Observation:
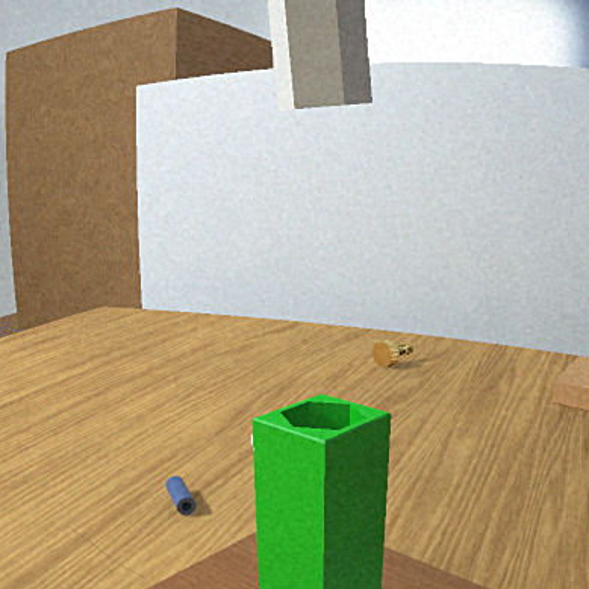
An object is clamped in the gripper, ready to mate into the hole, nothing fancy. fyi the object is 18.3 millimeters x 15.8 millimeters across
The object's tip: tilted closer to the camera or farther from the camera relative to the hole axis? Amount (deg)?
farther, 7 deg
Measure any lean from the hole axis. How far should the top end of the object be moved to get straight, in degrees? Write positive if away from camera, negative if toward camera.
+7°
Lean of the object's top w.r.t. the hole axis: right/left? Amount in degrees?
left, 6 deg
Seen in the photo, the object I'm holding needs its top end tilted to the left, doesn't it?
No
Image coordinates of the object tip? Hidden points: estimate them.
(325, 106)
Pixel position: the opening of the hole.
(322, 414)
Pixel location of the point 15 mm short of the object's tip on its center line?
(318, 32)
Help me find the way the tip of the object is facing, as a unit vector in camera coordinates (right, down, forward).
[0.08, 0.86, 0.51]
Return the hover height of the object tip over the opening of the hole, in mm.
64 mm
